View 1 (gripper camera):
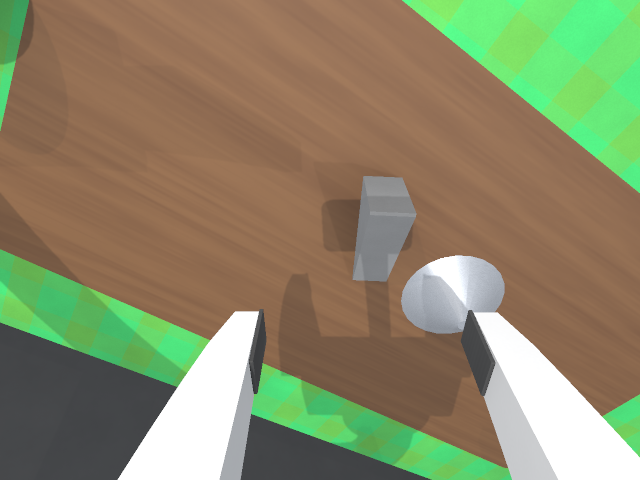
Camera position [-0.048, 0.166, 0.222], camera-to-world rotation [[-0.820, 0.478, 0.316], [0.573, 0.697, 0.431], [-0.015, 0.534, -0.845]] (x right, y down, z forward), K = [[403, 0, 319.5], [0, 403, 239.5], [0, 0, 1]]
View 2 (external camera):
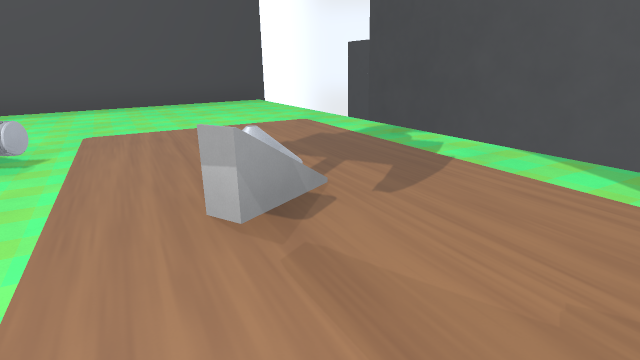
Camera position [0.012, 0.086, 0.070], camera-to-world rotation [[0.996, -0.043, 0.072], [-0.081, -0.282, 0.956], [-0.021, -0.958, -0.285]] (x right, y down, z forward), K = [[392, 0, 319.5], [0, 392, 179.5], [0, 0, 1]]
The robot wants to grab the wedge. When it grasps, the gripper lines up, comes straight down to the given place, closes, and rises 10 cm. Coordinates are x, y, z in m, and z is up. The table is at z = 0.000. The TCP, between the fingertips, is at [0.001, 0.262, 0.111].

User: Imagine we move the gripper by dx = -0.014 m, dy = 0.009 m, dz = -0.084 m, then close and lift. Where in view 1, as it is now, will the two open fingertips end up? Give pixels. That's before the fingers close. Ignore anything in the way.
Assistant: [315, 214] and [450, 214]

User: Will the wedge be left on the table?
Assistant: No
